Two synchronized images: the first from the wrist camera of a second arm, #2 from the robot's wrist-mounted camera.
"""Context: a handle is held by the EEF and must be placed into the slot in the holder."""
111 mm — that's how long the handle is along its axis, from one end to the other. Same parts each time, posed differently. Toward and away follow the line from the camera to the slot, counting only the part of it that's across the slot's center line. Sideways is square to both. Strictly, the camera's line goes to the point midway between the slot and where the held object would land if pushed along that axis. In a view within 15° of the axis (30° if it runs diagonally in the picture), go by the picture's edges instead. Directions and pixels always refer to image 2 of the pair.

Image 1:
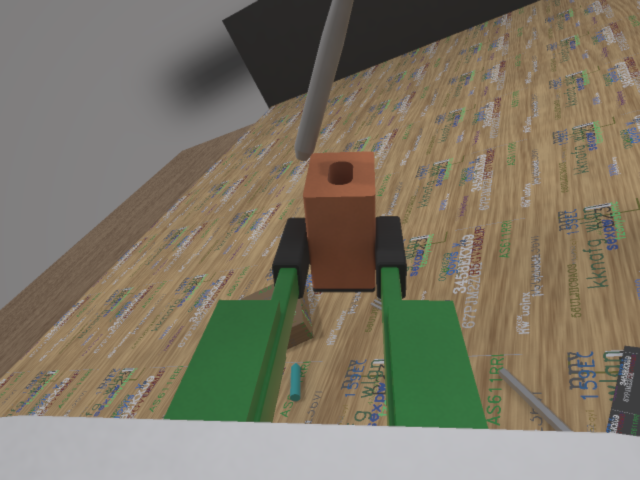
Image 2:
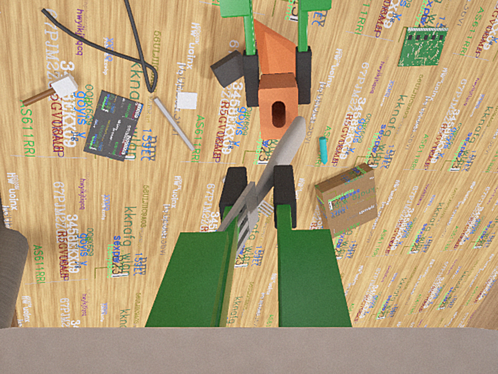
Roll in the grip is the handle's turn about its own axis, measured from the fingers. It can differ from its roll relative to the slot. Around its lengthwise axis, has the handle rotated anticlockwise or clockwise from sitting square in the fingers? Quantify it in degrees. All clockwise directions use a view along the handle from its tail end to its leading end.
Anticlockwise, 1°
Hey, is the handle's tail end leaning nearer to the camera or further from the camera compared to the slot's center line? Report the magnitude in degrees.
Further, 3°
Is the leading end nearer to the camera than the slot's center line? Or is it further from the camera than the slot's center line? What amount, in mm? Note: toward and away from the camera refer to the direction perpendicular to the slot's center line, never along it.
Further, 6.6 mm
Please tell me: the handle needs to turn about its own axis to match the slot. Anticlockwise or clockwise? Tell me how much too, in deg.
0°
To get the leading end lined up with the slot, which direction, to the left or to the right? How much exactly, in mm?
Left, 11.8 mm

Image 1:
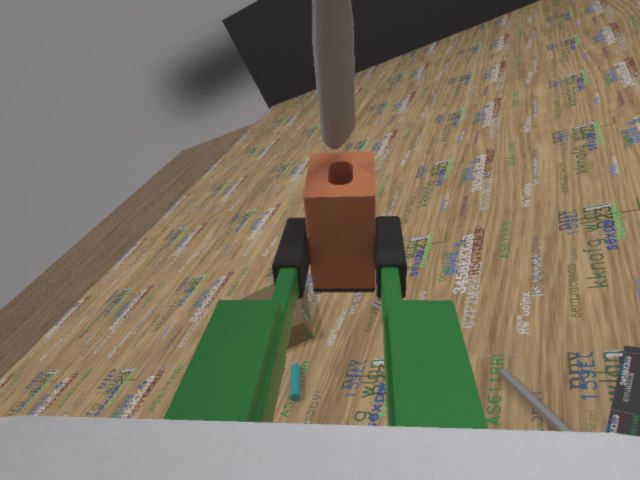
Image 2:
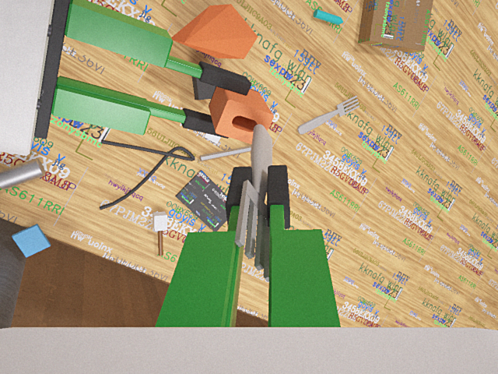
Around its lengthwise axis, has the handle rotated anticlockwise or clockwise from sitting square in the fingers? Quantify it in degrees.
Anticlockwise, 29°
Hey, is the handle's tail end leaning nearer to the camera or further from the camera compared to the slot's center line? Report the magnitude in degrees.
Nearer, 11°
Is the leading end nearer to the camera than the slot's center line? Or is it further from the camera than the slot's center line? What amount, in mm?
Further, 7.1 mm
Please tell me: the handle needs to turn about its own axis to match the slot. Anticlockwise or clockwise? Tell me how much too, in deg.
Anticlockwise, 33°
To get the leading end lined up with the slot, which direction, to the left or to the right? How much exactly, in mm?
Left, 7.3 mm

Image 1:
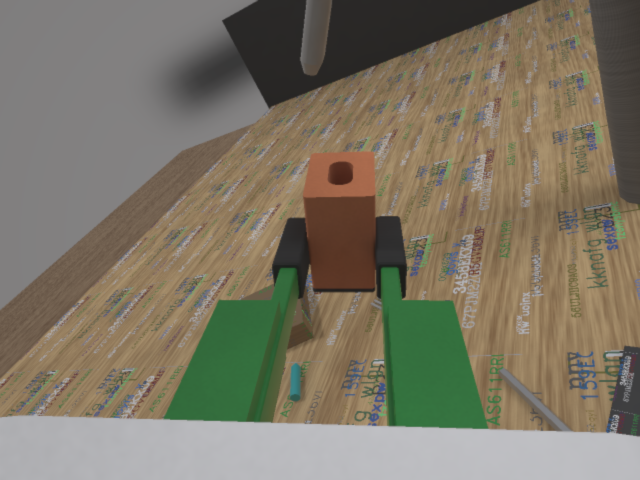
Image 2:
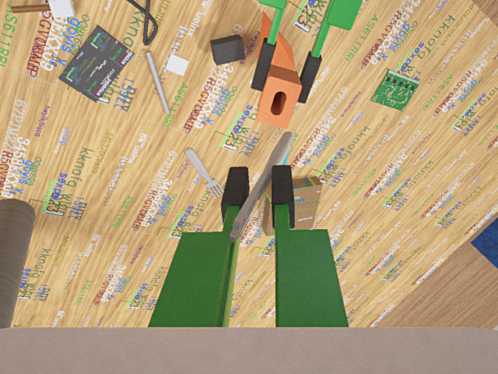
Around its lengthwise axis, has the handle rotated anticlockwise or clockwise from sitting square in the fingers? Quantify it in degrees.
Clockwise, 21°
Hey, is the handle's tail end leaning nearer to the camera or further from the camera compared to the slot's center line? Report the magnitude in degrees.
Nearer, 6°
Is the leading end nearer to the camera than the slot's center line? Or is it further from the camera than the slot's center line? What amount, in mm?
Further, 13.6 mm
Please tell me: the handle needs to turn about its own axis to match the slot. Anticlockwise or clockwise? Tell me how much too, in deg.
Anticlockwise, 1°
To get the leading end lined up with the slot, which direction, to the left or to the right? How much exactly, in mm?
Left, 3.4 mm

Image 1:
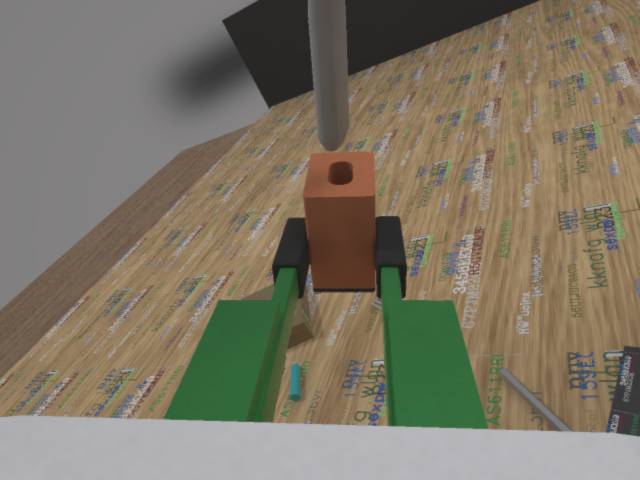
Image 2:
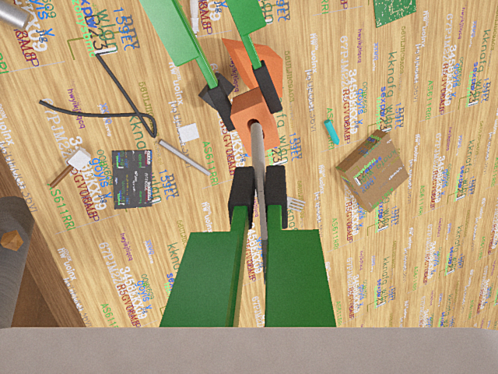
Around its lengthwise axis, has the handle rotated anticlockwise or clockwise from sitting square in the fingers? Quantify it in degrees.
0°
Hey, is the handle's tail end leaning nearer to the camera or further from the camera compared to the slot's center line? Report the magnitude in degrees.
0°
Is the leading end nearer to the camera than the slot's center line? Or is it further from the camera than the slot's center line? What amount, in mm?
Nearer, 3.0 mm
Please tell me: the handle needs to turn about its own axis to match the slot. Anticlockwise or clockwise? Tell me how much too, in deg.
Anticlockwise, 19°
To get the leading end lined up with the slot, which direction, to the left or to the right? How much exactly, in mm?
Left, 0.3 mm

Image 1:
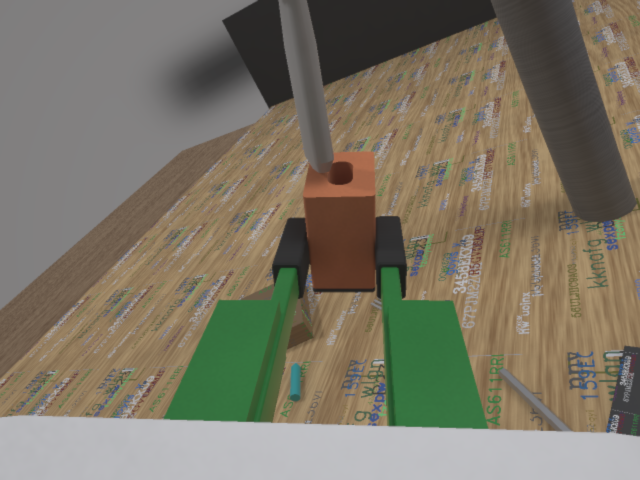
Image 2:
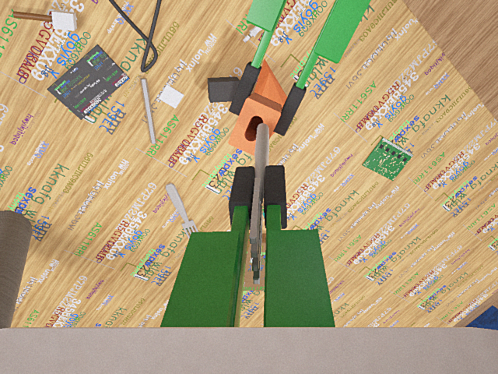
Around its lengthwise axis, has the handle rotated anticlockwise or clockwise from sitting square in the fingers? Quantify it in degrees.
0°
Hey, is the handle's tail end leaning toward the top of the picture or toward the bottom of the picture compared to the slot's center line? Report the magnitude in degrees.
Down, 10°
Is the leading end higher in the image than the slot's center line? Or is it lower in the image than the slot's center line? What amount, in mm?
Lower, 1.9 mm
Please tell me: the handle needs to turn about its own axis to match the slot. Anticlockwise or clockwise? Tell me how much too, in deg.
Clockwise, 27°
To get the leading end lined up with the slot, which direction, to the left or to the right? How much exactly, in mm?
Left, 5.7 mm

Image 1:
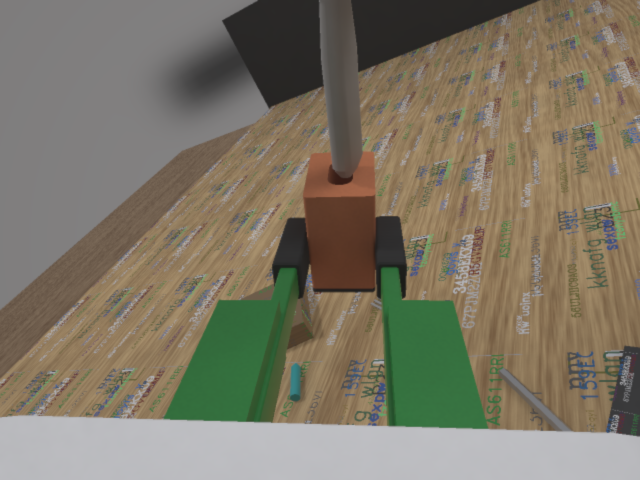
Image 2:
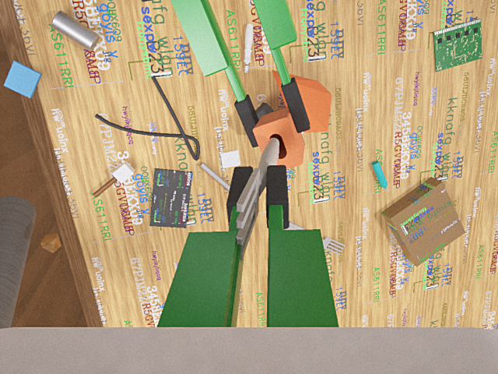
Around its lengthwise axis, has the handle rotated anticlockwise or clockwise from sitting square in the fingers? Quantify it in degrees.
Clockwise, 5°
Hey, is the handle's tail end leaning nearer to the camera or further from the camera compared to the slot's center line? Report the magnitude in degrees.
Nearer, 3°
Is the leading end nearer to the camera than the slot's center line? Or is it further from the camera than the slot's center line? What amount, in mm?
Further, 1.8 mm
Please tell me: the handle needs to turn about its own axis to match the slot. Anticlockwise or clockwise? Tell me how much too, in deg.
Anticlockwise, 22°
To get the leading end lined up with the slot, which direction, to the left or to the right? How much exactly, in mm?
Right, 1.8 mm
